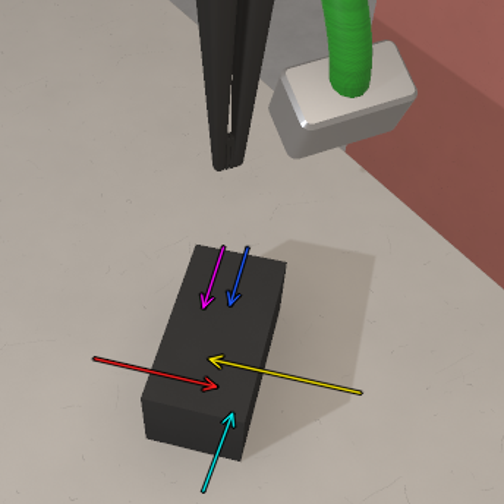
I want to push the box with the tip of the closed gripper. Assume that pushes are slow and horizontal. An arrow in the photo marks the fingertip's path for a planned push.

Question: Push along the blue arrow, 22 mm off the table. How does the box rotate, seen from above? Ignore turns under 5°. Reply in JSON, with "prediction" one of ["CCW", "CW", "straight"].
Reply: {"prediction": "straight"}
